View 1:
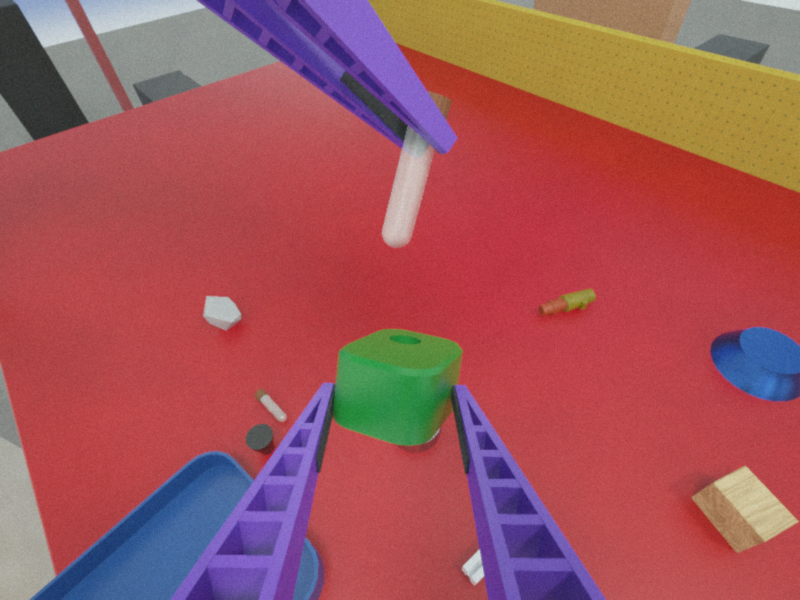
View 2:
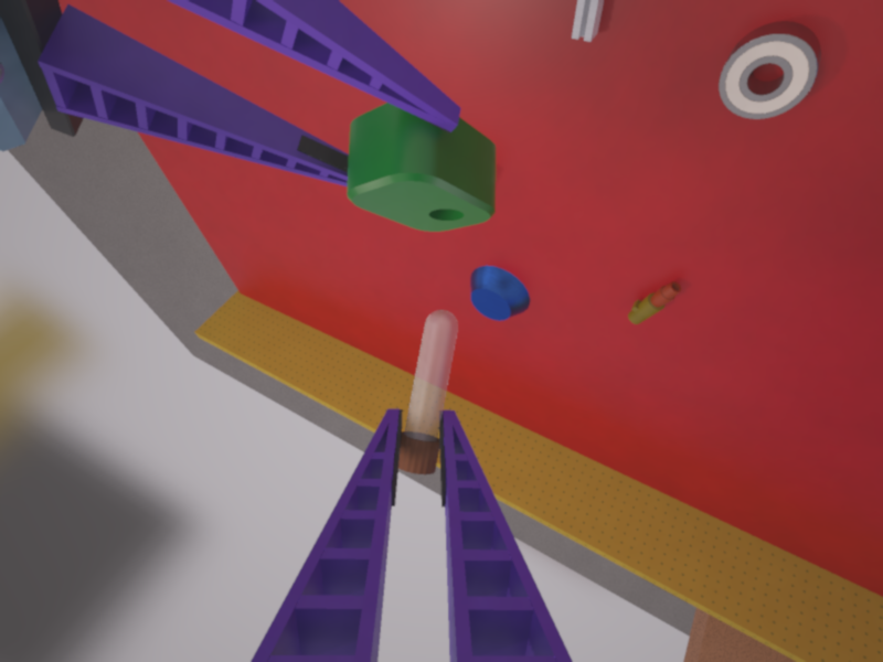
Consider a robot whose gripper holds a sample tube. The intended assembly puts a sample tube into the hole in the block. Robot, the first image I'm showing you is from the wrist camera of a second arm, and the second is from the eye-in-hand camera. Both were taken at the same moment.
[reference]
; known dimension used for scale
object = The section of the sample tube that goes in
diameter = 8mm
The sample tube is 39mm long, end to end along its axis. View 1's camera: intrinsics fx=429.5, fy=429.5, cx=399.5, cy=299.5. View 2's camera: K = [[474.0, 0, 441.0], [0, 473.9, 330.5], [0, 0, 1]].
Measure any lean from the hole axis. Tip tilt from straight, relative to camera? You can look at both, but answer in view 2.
4° toward the camera.

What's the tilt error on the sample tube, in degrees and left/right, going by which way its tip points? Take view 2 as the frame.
9° right

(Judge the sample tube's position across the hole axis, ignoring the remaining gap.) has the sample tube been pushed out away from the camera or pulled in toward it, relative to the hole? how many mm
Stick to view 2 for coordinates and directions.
pulled in toward the camera, 7.3 mm

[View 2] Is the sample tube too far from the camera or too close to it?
Too close to the camera, by 7.3 mm.
